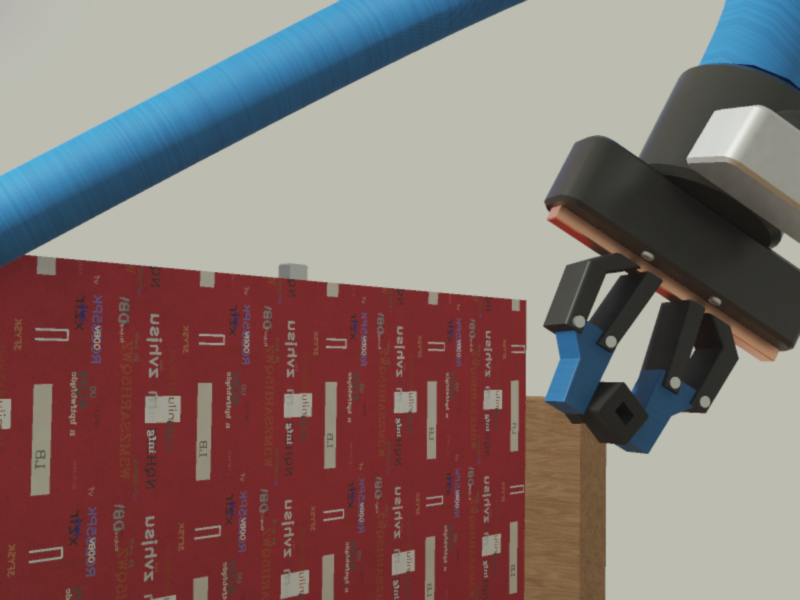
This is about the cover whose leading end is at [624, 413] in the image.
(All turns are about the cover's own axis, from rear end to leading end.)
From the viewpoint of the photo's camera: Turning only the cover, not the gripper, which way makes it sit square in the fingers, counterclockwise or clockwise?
Counterclockwise
